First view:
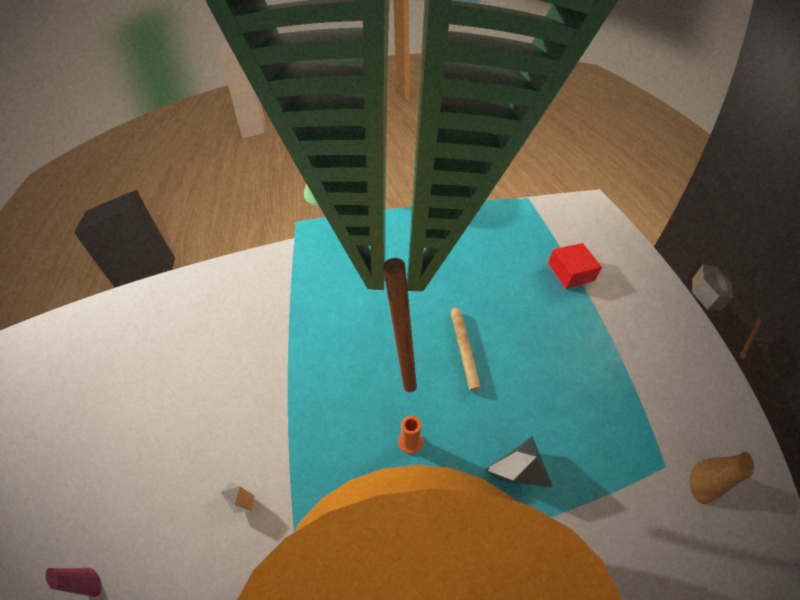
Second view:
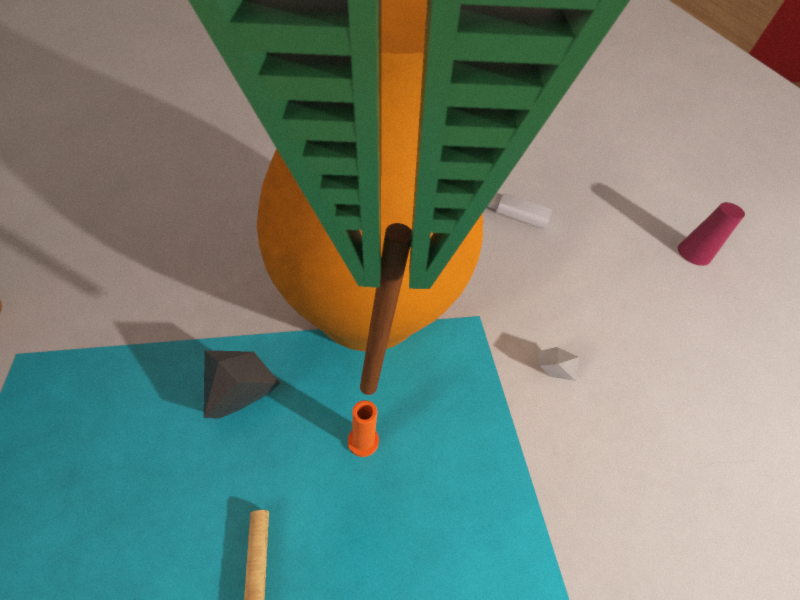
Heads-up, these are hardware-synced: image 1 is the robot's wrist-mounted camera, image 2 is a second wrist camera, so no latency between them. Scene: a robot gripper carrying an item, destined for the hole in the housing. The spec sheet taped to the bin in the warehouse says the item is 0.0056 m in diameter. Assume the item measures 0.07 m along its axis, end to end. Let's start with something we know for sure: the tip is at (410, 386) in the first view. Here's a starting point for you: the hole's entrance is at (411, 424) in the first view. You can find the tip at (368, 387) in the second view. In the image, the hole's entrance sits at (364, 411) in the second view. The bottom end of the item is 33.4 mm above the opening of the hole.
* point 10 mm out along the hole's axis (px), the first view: (411, 418)
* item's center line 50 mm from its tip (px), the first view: (400, 313)
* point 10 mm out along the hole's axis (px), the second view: (365, 400)
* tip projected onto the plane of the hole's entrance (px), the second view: (366, 426)
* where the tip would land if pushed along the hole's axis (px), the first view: (409, 413)

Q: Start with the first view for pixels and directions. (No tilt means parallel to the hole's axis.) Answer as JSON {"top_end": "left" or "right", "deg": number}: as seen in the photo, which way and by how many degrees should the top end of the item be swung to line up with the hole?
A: {"top_end": "right", "deg": 3}

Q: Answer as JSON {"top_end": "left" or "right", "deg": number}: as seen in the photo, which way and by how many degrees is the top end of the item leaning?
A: {"top_end": "left", "deg": 3}

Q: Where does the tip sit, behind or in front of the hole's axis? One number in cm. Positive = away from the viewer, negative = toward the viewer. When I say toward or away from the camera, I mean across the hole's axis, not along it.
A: 0.59

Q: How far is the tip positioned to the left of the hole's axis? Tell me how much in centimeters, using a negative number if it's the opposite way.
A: 0.09

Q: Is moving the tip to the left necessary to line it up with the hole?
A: no
